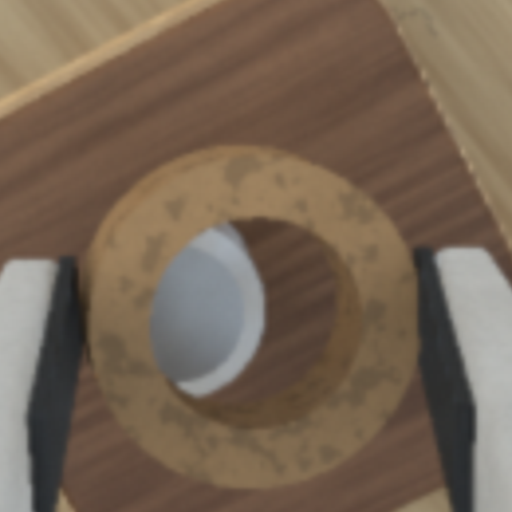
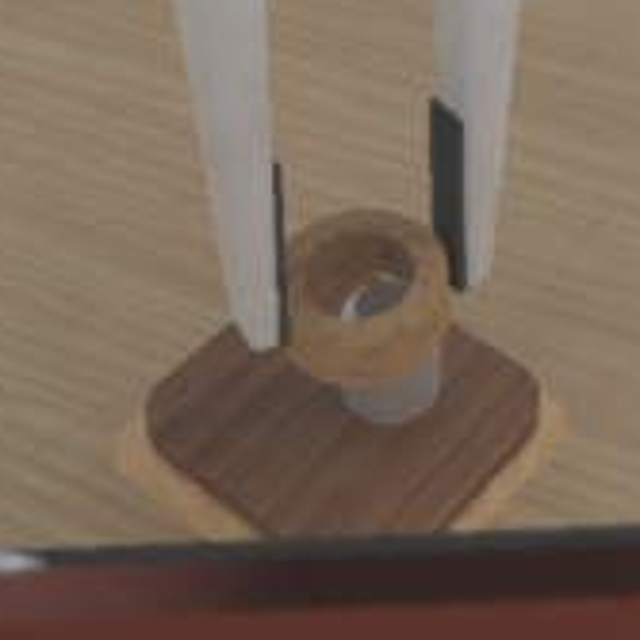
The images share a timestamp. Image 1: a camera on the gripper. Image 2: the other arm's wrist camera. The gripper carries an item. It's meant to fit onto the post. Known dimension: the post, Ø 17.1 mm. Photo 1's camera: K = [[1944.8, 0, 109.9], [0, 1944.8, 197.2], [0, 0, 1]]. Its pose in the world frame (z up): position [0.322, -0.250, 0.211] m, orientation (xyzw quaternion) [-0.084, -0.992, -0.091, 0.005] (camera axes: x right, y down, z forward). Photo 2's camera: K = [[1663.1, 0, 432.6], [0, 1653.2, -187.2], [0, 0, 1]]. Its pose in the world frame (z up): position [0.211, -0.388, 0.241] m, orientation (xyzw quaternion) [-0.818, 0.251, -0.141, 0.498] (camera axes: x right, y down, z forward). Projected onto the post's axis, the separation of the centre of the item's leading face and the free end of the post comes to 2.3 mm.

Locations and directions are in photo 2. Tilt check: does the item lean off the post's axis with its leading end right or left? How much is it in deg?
Right, 6°
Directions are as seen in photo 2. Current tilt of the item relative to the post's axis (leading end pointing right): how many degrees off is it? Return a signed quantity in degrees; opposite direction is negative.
6
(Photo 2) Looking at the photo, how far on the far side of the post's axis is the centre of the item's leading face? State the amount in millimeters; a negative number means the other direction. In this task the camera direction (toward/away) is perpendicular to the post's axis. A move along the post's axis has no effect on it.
-4
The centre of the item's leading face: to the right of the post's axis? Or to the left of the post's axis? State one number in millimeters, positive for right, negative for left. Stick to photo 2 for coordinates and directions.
-5
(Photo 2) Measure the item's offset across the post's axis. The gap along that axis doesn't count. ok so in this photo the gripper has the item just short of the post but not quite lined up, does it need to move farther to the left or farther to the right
farther to the right
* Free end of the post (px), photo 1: (174,314)
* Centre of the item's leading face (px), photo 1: (237,303)
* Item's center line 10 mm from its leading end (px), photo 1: (256,323)
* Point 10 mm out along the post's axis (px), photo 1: (177,334)
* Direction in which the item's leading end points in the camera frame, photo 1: [-0.10, -0.12, 0.99]
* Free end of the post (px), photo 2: (392,310)
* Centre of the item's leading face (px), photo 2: (364,315)
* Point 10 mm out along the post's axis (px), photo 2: (393,267)
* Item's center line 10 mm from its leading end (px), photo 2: (358,274)
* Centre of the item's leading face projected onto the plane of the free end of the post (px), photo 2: (363,325)
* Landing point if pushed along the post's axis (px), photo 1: (235,299)
